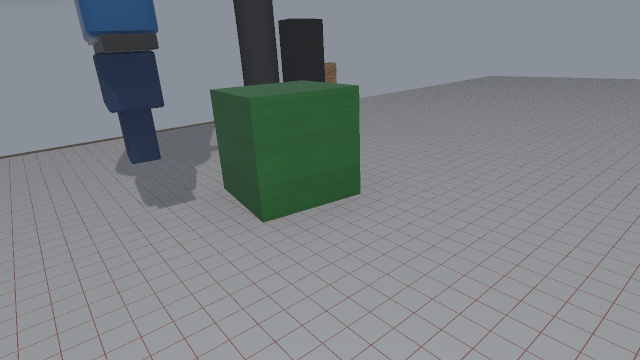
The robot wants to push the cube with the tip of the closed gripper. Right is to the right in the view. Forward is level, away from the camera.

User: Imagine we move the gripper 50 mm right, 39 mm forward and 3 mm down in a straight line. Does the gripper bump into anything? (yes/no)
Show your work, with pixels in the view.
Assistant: Path of the gripper's tip: [143, 156] to [247, 140]
Height above the table: 32 mm to 30 mm
After 33 mm, a finger hits the cube at [225, 99].
Answer: yes
